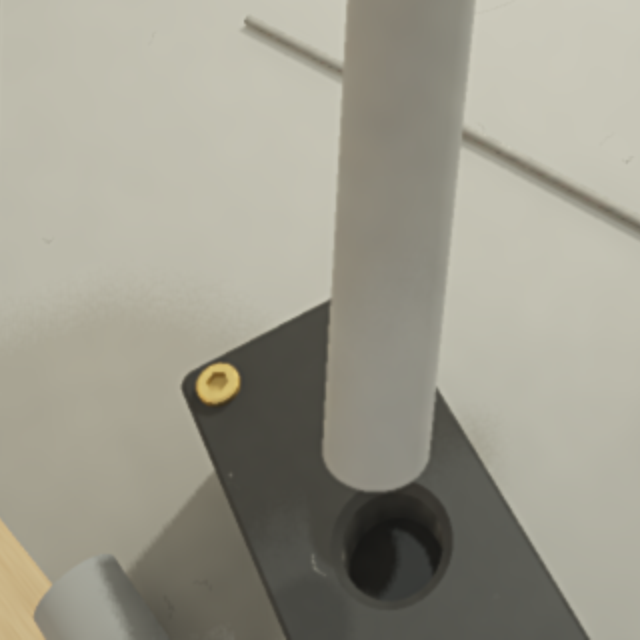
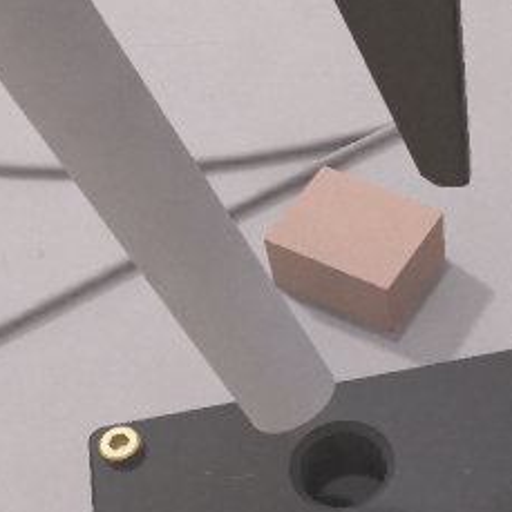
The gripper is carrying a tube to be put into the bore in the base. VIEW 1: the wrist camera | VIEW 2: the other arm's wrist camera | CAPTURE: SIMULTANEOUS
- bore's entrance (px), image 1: [391, 541]
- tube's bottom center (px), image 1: [376, 449]
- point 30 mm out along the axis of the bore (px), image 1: [376, 461]
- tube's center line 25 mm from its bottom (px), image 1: [388, 296]
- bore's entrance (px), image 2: [342, 464]
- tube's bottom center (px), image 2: [292, 398]
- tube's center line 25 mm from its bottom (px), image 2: [210, 279]
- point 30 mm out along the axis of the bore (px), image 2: [322, 364]
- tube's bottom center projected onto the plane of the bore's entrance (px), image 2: [308, 461]
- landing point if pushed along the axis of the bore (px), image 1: [386, 501]

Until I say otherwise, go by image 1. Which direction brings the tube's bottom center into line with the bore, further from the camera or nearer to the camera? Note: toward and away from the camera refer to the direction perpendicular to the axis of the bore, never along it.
nearer

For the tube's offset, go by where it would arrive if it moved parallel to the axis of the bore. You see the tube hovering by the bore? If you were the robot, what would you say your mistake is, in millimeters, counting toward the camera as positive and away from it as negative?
-6 mm

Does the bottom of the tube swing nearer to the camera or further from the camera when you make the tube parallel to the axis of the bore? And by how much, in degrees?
22.5° further

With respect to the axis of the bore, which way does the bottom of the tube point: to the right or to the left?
left

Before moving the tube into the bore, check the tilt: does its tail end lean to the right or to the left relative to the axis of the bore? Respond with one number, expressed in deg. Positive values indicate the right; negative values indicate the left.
11.5
